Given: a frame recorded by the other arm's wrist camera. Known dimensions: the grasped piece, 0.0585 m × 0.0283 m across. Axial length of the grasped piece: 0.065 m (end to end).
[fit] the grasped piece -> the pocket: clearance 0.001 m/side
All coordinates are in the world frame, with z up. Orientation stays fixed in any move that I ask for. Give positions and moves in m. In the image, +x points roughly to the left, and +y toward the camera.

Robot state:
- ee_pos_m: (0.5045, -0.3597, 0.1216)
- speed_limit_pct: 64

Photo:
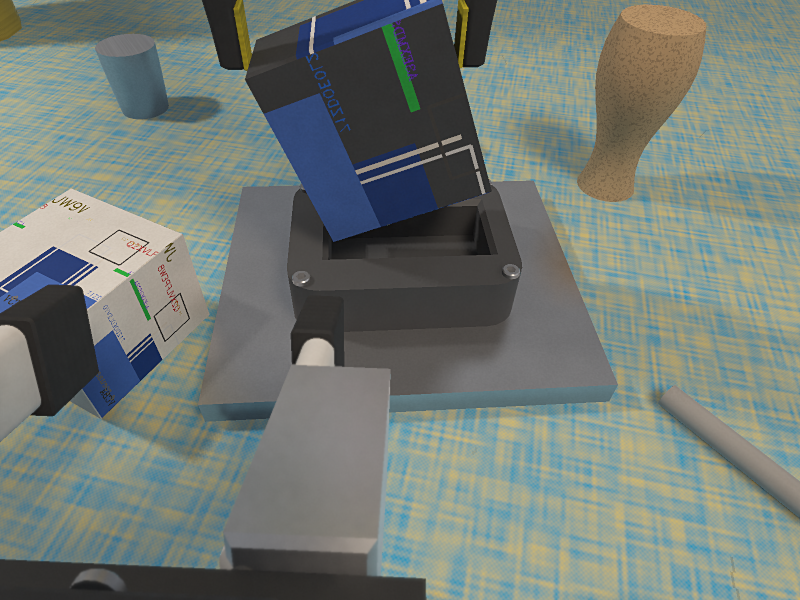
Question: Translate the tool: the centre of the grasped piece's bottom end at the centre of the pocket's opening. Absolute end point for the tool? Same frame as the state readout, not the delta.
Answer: (0.5042, -0.3585, 0.1079)
